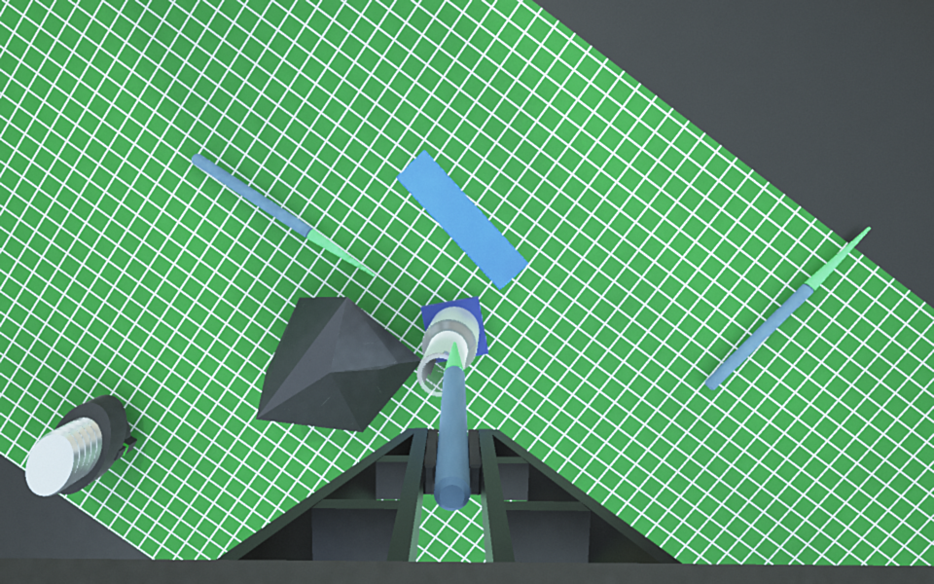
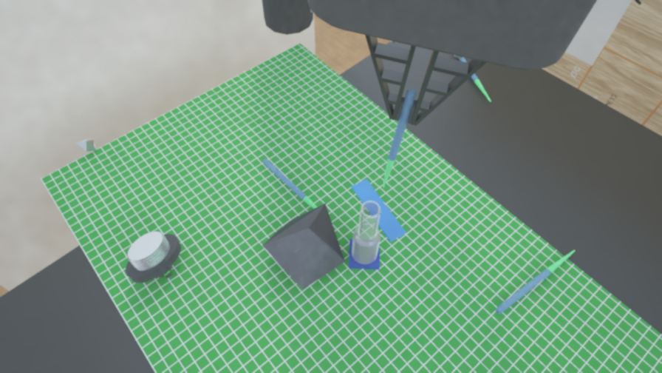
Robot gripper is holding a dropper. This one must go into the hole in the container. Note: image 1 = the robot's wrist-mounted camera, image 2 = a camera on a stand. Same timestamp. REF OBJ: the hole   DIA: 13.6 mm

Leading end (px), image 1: [454, 343]
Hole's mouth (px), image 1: [439, 375]
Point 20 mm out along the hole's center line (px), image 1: [433, 391]
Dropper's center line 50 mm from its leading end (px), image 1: [453, 385]
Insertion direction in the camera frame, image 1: [0.05, -0.14, 0.99]
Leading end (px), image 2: [383, 186]
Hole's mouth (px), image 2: [370, 208]
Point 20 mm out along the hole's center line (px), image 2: [372, 196]
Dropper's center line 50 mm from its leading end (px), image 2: [394, 150]
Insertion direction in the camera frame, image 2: [0.00, 0.57, 0.82]
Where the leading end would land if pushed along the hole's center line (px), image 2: [381, 195]
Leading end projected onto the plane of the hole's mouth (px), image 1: [457, 335]
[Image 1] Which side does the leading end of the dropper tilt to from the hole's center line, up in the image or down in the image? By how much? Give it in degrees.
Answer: 0°
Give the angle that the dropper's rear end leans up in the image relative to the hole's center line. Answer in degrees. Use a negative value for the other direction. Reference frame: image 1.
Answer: 0
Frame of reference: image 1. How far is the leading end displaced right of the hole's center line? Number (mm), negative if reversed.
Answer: 7
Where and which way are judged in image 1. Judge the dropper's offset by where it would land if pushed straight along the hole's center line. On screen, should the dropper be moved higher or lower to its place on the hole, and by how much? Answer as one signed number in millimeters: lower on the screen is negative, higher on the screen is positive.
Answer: -16 mm
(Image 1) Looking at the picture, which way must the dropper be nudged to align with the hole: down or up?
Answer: Down
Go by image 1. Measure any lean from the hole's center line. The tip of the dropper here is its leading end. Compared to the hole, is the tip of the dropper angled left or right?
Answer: Left.
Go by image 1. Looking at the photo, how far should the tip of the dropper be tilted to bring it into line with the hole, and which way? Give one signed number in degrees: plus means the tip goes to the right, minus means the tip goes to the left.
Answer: 4°
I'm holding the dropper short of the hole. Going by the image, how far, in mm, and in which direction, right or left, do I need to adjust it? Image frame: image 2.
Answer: 8 mm, left
